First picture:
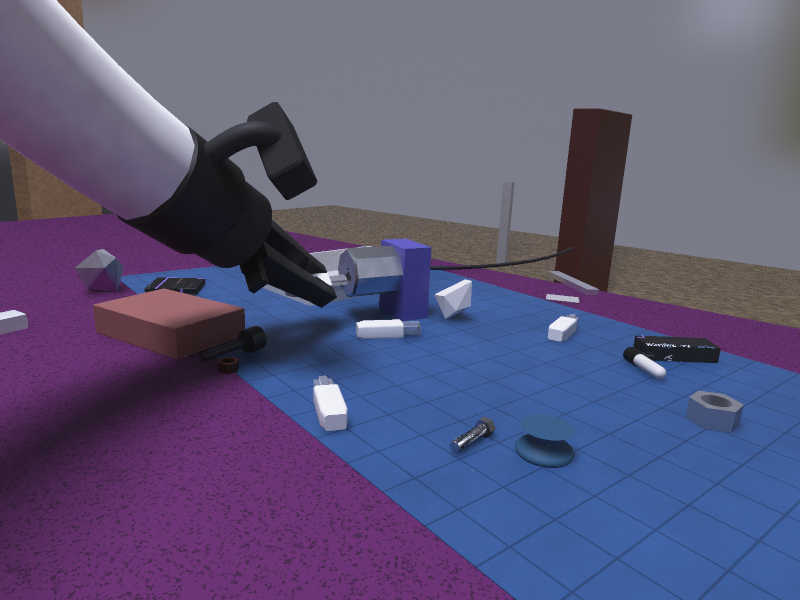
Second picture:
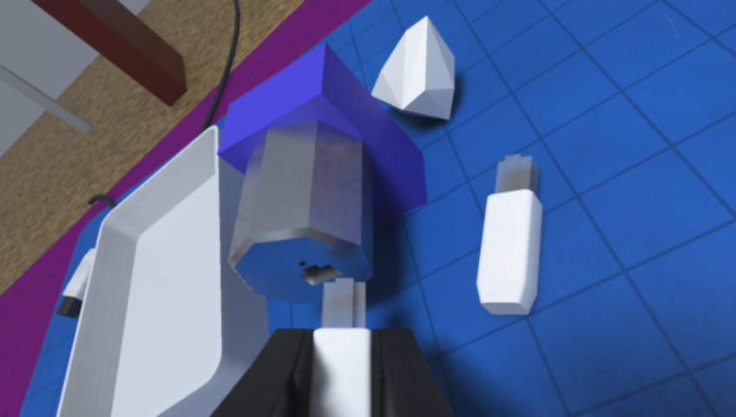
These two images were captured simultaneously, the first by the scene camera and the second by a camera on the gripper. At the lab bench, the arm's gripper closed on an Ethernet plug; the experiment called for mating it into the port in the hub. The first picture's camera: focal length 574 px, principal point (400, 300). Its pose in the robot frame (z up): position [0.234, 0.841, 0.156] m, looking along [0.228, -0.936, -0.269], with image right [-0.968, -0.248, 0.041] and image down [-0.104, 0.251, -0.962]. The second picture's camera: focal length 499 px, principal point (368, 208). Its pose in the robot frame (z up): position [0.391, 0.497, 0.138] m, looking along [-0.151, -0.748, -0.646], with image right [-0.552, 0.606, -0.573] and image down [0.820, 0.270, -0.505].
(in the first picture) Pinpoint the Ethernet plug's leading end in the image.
(345, 281)
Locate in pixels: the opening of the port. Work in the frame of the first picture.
(348, 278)
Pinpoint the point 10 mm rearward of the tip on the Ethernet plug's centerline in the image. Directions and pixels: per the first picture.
(334, 282)
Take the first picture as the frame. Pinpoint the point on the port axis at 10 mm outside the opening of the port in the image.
(337, 279)
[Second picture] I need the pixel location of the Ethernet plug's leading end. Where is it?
(345, 287)
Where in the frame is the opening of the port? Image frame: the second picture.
(320, 275)
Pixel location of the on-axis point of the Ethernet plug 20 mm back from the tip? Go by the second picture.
(342, 355)
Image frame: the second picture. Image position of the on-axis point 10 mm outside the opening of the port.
(318, 305)
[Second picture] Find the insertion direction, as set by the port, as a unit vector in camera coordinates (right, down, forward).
[0.00, -0.79, 0.62]
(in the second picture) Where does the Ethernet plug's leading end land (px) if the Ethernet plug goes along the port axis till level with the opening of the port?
(345, 266)
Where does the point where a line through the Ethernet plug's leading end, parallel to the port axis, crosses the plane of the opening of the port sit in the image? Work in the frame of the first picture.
(352, 281)
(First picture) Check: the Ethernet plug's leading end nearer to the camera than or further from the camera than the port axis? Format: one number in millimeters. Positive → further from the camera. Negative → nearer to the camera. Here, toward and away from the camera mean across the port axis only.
-9
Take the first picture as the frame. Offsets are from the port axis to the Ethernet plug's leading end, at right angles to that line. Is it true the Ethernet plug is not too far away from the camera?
Yes
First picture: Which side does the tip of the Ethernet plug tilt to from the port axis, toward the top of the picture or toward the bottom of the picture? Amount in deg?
0.0 deg
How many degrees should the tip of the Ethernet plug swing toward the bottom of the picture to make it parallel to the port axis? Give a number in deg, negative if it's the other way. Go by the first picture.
0.0
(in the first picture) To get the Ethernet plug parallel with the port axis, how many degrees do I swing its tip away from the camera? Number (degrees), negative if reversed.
0.0
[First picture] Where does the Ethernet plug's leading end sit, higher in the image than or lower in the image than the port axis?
lower
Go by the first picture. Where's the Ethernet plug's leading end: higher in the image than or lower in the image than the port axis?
lower
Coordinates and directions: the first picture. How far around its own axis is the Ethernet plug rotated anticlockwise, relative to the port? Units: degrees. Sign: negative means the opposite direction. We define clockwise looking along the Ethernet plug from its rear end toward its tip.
-34.9
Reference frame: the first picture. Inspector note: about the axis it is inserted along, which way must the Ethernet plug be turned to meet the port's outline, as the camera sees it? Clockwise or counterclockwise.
counterclockwise
